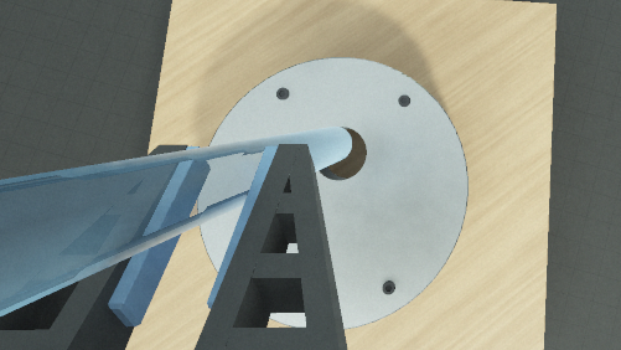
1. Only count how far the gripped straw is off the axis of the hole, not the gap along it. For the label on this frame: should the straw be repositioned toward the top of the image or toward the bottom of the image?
Bottom
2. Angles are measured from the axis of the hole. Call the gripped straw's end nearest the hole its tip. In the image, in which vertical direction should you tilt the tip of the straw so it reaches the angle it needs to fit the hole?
Down
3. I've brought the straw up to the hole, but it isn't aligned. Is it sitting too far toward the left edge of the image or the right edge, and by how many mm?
The right edge, 4.1 mm
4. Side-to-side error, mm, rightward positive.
4.1 mm
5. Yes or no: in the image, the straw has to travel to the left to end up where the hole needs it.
Yes
